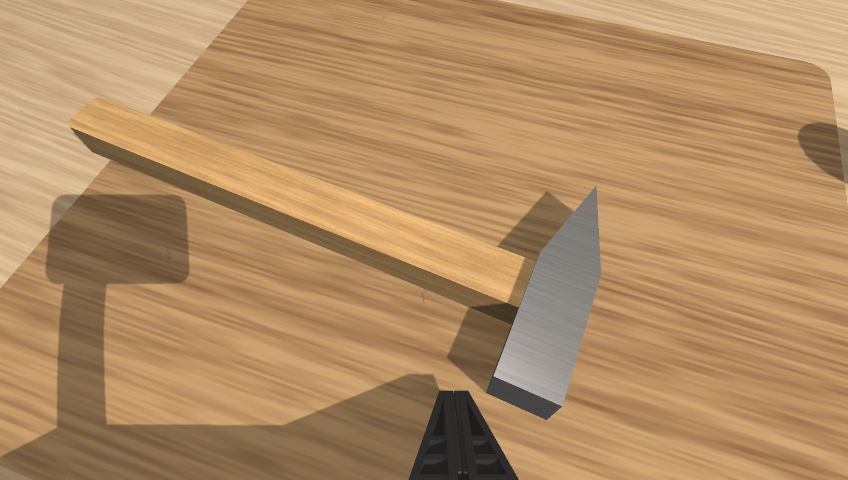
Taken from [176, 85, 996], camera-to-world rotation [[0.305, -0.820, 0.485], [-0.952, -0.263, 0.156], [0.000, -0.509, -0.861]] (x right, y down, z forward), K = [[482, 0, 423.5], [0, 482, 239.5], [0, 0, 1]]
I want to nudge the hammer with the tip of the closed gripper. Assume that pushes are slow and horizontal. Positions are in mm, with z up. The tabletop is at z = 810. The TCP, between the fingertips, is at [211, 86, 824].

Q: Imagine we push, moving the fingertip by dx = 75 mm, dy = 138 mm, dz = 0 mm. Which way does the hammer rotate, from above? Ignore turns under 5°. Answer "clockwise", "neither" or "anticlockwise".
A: clockwise
